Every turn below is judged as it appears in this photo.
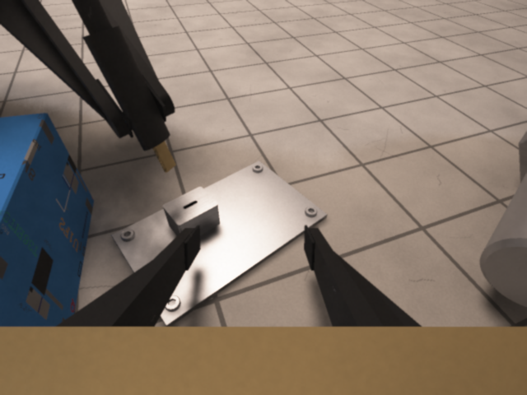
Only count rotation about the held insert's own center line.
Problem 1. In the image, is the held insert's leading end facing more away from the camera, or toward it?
away
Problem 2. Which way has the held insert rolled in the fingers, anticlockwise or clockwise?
anticlockwise
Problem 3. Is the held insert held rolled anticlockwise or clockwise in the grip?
anticlockwise
